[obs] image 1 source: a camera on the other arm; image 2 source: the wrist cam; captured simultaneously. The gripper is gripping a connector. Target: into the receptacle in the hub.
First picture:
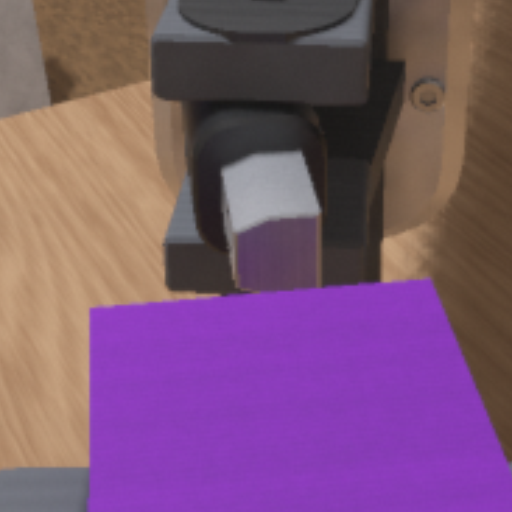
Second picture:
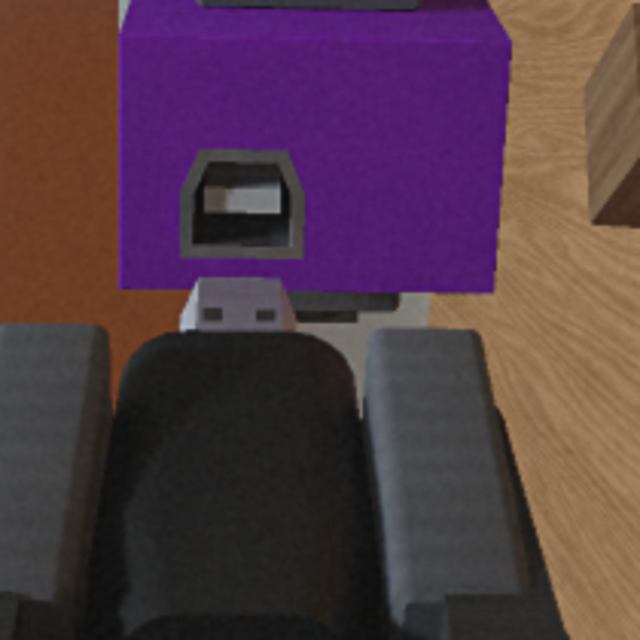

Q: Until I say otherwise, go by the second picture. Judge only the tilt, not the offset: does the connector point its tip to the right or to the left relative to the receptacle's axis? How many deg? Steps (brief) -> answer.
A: Tip at (238, 323)
30 mm back along its center line: (233, 615)
If it were straight, that would be at (231, 617)
The difference has a component of 2.0 px to the right
At about 20.17 px/mm, that's 2.0 / 20.17 = 0.1 mm
Its tail end leans asin(0.1 / 30) = 0° that way
Final answer: 0°
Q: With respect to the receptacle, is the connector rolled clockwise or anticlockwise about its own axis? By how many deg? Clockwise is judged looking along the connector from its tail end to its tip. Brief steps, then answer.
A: Across its tip, its midline runs from (181, 323) to (295, 324)
Matched to the receptacle, that would run from (181, 323) to (295, 324)
So it's rolled about 0°
Final answer: 0°
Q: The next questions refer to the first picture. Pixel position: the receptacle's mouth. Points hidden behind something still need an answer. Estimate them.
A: (313, 410)
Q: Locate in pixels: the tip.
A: (278, 257)
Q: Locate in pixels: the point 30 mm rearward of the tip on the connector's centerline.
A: (241, 108)
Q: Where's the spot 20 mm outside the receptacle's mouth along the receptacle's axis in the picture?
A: (278, 262)
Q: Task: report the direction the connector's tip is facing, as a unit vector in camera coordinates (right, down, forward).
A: [0.18, 0.46, -0.87]
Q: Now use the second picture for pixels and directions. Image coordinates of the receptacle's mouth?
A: (242, 204)
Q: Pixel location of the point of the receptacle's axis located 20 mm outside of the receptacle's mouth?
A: (239, 319)
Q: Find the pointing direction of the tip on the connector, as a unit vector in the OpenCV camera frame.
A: [-0.04, -0.25, 0.97]
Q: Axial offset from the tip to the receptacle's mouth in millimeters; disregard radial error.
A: 20.6 mm
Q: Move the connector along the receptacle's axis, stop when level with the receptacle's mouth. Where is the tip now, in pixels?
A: (241, 204)
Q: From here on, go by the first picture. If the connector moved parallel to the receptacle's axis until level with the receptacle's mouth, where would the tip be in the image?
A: (314, 410)
